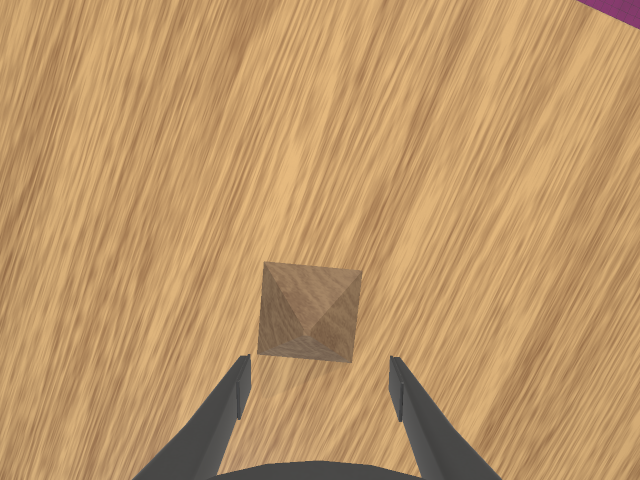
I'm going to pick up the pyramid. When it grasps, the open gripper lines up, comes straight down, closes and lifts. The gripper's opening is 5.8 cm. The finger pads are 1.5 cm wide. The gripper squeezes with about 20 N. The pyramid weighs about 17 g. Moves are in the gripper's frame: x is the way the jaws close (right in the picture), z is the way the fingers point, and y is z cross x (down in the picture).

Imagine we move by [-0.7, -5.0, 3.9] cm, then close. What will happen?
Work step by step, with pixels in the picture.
Open fingertips: [248, 238] and [364, 240]
Their height above the table: 1.4 cm
Way in: clear.
Between the pads: nothing. They close 2.1 cm to the side of it.
Answer: The fingers miss it, and close on air.

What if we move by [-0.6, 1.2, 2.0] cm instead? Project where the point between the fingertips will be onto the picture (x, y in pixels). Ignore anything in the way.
[308, 373]

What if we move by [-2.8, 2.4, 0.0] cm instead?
[254, 422]

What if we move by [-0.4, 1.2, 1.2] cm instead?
[311, 384]

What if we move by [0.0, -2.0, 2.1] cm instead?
[320, 309]
